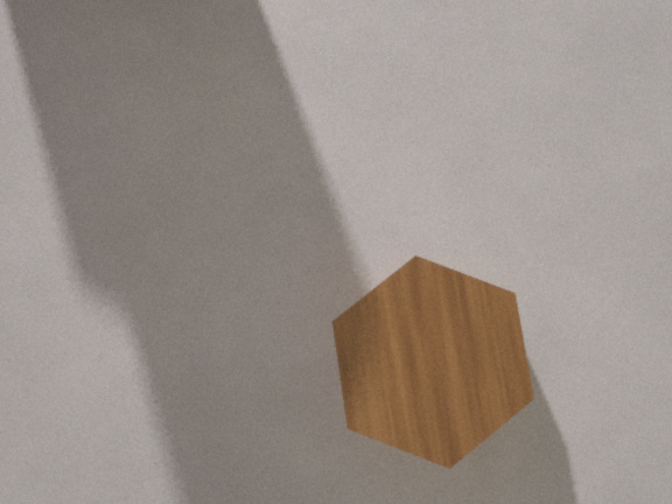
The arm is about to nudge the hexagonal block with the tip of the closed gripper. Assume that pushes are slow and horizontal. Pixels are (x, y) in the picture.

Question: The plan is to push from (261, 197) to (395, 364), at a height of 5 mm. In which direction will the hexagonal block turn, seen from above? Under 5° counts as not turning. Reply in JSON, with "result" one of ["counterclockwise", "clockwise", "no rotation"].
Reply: {"result": "counterclockwise"}
